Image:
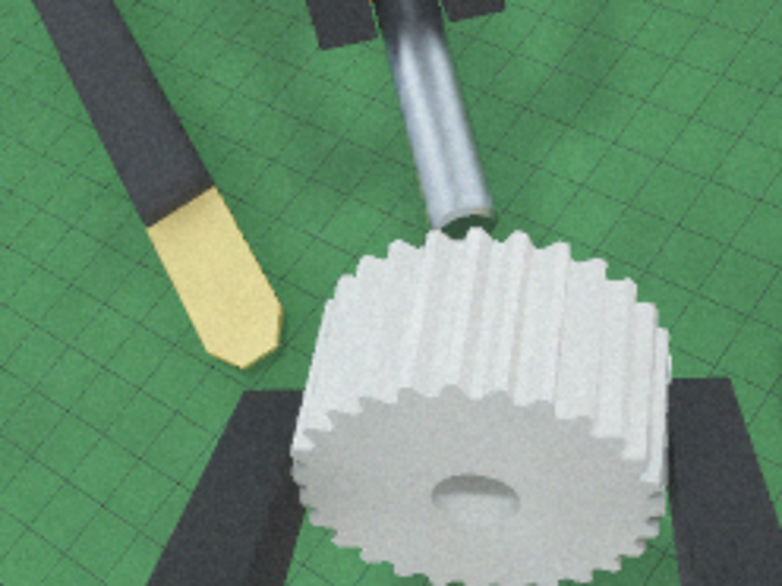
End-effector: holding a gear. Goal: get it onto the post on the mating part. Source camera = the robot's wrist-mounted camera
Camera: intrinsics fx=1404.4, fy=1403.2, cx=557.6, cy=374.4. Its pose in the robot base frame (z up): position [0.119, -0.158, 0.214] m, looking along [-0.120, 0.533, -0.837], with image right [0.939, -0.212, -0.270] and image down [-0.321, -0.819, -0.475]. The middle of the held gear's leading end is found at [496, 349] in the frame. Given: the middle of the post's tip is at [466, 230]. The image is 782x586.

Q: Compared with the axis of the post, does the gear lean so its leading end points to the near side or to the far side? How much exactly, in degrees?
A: 15 deg to the far side
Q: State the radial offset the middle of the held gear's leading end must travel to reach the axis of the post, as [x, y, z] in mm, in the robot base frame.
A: [-0.4, 0.4, -2.8]
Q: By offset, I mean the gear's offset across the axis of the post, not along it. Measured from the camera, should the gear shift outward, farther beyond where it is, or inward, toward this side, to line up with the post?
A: Outward
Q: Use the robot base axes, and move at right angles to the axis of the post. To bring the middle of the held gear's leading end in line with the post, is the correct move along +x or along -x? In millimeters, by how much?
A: 0 mm
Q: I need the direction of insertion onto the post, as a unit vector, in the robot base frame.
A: [0.00, 0.99, 0.14]
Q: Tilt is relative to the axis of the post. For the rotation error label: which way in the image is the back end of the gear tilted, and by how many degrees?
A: Left, 18°
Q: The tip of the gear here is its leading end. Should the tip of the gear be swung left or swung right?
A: It should be swung left.
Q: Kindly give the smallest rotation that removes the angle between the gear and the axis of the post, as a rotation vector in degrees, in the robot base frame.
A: [17, -2, 15]
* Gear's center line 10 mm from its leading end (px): [485, 429]
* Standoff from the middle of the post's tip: 16 mm
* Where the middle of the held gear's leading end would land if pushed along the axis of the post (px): [462, 217]
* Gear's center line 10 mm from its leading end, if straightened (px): [520, 438]
